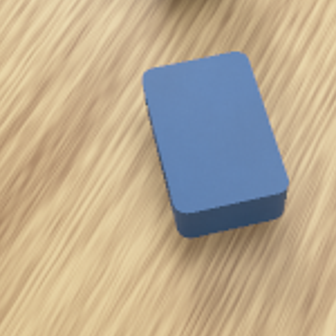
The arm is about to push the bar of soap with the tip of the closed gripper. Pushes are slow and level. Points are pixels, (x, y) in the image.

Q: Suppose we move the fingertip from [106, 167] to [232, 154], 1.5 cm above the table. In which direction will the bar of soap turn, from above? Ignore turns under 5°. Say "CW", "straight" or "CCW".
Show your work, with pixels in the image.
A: In the image, it goes mostly right.
The center of mass is at [213, 143].
The push's line passes below the center of mass.
Pushing right, below the center of mass, turns it counterclockwise.
Answer: CCW
